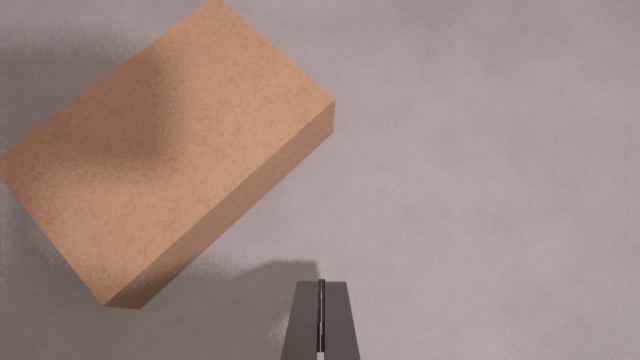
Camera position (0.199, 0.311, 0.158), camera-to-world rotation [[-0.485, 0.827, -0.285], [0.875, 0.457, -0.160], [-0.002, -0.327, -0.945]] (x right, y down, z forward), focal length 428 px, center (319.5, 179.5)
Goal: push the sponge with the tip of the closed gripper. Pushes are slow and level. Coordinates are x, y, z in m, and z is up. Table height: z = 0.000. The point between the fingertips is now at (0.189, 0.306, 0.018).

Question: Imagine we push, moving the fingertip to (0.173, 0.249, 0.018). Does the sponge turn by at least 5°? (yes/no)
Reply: no
